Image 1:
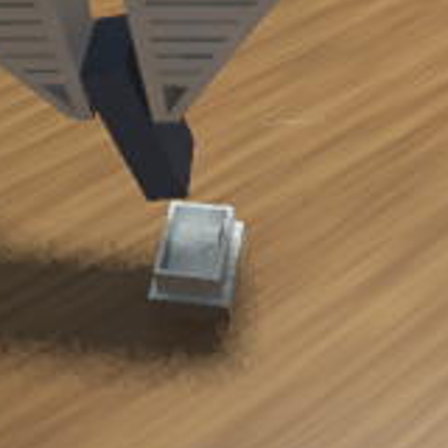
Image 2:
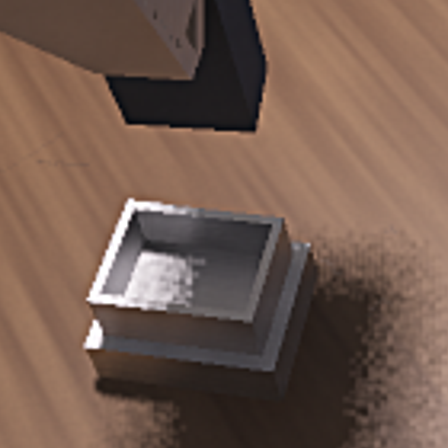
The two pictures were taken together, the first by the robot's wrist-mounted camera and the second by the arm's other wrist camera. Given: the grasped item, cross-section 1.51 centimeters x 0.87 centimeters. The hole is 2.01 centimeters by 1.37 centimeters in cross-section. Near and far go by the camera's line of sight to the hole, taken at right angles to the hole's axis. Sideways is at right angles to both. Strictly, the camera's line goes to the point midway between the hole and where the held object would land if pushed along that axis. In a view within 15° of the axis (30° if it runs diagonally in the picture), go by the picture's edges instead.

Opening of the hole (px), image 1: [194, 239]
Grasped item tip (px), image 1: [171, 170]
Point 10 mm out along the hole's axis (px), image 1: [190, 214]
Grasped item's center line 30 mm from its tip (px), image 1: [122, 70]
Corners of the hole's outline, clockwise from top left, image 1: [175, 205], [227, 210], [214, 275], [159, 268]
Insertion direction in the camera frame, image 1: [0.00, 0.74, 0.67]
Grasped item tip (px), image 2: [197, 95]
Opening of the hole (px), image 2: [187, 258]
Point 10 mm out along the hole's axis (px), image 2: [172, 215]
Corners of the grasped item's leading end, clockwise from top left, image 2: [141, 58], [267, 66], [256, 133], [126, 124]
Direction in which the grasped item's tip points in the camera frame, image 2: [0.02, 0.54, 0.84]
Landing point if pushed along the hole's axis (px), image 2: [250, 266]
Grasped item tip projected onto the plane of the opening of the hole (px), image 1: [187, 267]

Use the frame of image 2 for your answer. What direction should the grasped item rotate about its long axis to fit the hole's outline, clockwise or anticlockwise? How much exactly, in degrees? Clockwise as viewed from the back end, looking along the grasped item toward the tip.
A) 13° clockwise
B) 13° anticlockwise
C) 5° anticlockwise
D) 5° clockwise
D

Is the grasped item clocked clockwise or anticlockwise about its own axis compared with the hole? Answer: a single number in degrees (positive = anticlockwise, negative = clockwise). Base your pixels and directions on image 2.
+5

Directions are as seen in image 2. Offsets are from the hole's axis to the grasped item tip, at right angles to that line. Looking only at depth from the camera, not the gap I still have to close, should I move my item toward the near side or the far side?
Toward the far side.

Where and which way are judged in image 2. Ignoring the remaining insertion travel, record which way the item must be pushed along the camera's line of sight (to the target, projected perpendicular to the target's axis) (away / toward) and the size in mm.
Away, 4.7 mm

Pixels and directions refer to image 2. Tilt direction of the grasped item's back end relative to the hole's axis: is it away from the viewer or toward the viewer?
Toward

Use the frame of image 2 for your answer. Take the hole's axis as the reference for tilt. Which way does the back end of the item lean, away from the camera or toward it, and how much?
Toward the camera, 12 degrees.
